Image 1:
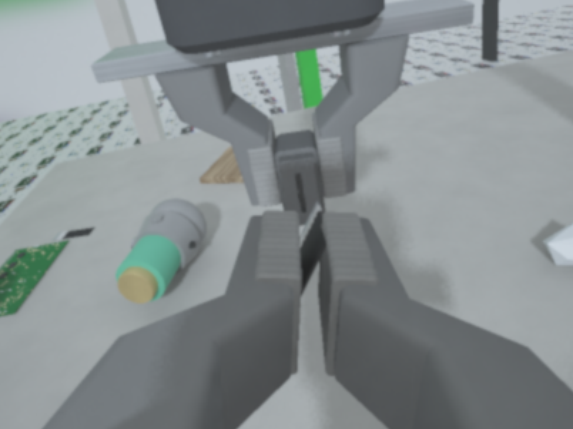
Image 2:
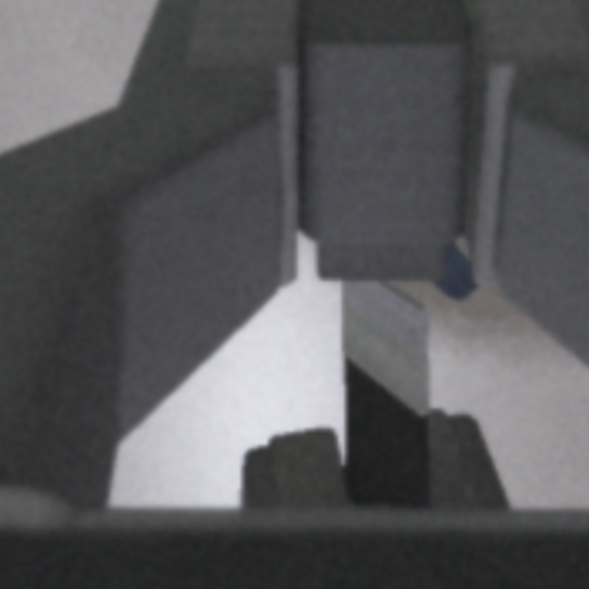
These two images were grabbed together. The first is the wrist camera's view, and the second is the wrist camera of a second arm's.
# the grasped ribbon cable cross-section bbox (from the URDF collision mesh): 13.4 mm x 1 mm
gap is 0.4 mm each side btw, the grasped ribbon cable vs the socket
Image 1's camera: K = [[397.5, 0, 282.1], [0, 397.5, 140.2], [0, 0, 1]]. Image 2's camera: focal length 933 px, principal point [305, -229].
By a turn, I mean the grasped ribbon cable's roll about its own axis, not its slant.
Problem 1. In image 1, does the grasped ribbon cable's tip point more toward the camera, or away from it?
away

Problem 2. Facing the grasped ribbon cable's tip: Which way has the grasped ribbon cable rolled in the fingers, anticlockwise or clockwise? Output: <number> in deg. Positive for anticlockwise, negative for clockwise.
24

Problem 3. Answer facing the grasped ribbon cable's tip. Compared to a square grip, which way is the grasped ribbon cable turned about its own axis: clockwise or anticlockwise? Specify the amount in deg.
24° anticlockwise

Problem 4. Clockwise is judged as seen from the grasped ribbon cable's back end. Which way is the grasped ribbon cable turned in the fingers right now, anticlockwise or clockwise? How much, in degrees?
24° clockwise

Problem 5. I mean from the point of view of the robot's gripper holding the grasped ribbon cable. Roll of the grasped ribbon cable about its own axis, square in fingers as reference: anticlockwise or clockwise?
clockwise
